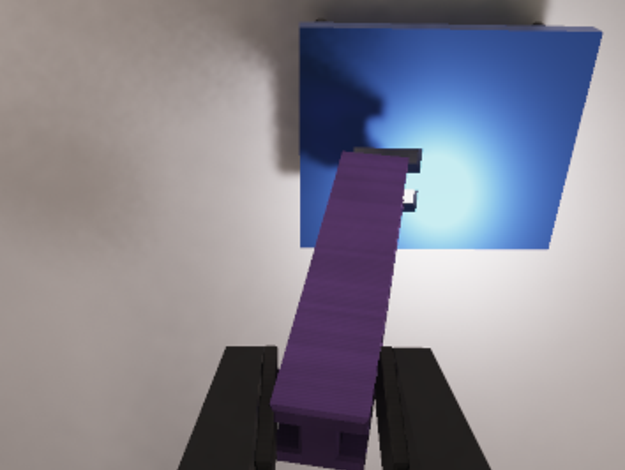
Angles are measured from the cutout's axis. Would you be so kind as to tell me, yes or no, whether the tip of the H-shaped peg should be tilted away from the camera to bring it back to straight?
Yes
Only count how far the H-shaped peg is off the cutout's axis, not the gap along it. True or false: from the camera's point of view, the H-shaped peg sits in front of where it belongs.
True
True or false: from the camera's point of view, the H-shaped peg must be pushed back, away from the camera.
True
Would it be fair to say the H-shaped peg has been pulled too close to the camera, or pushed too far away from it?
pulled
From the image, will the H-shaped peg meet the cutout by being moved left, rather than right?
No
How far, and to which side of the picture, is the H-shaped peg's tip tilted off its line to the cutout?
13° to the right
